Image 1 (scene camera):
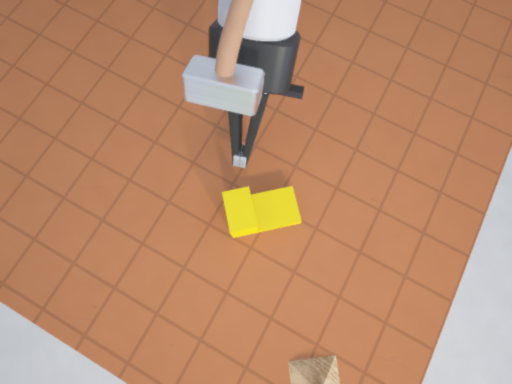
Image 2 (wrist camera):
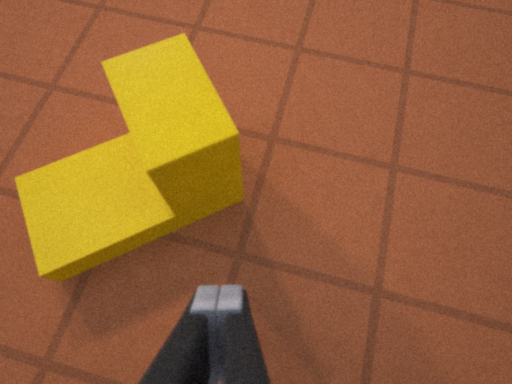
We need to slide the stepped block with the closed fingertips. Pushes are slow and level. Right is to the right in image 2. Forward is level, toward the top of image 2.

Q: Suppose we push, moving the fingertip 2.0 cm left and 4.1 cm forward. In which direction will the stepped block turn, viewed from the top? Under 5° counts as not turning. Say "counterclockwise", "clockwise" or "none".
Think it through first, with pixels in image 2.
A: The push goes from [221, 319] to [169, 198].
In image 2, it goes mostly up.
The center of mass is at [154, 162].
The push's line passes through the center of mass.
Pushing up, through the center of mass, slides it with almost no turn.
Answer: none
